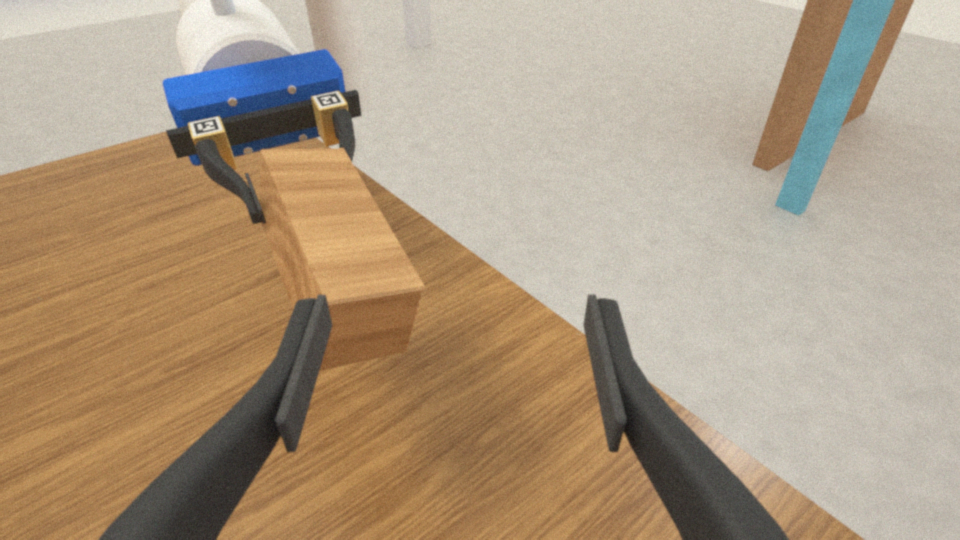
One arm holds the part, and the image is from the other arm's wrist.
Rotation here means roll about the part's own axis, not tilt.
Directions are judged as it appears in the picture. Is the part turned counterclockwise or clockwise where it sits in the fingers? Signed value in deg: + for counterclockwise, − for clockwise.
-14.8
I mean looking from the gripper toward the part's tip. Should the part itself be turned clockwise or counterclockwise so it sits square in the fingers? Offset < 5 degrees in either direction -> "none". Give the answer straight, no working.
Clockwise
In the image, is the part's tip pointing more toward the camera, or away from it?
Toward
